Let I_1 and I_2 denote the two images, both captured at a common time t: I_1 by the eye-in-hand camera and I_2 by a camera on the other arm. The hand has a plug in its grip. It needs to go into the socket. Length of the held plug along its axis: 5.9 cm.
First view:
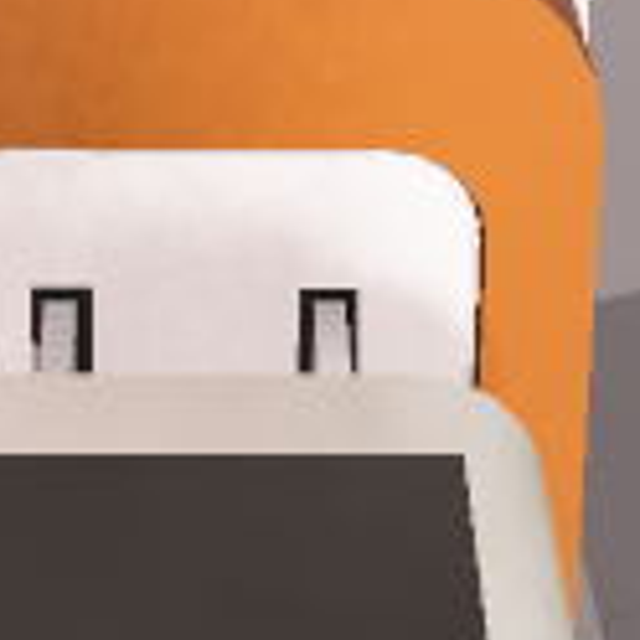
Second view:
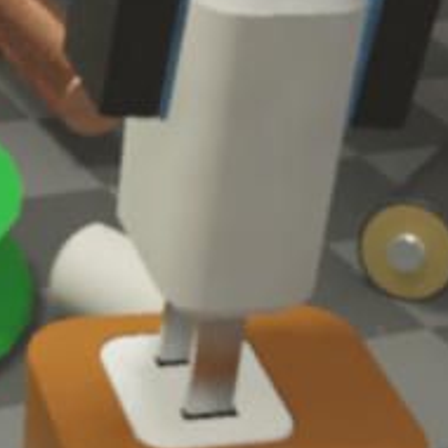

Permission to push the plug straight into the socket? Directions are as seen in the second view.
Yes. It's lined up and straight, so push it straight in.
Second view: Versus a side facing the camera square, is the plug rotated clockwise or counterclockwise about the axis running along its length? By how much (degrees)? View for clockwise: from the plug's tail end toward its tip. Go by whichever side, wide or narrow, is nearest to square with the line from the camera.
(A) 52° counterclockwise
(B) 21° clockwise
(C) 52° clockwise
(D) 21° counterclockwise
D
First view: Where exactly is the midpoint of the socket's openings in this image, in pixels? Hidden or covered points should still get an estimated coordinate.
(195, 359)
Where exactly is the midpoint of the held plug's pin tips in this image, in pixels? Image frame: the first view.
(194, 356)
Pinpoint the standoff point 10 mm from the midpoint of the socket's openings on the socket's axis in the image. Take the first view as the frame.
(193, 461)
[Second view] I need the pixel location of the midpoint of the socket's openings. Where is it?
(195, 385)
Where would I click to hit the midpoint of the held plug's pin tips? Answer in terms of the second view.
(193, 384)
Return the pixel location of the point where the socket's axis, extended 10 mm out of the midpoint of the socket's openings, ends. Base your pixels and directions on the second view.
(204, 321)
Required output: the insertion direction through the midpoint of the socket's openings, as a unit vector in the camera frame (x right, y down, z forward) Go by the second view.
[-0.05, 0.77, 0.64]
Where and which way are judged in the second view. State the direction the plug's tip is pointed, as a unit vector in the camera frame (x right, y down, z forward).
[-0.06, 0.77, 0.64]
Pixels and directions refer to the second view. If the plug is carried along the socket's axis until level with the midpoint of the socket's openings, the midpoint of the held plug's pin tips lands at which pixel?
(193, 385)
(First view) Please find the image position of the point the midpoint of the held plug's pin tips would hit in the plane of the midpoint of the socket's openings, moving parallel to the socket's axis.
(194, 354)
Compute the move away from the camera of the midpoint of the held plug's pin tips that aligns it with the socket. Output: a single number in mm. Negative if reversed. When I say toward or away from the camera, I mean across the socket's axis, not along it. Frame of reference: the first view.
0.3
